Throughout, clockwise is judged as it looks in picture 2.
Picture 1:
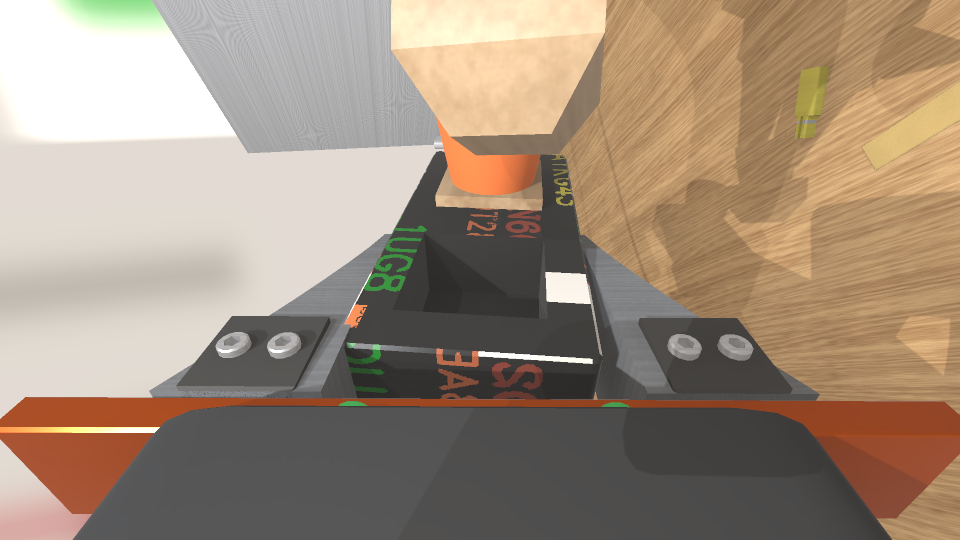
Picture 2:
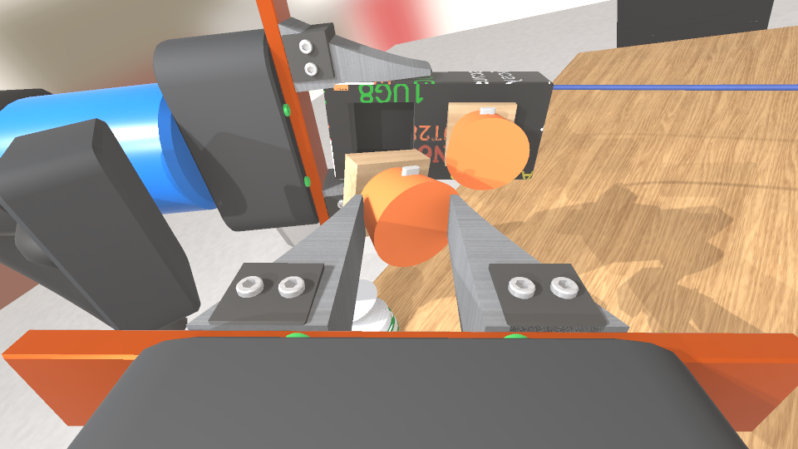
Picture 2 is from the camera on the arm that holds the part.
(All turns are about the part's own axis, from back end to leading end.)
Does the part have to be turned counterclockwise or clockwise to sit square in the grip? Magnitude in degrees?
counterclockwise, 8.7 degrees
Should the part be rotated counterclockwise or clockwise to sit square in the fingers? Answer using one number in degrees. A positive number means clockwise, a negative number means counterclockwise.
-8.7
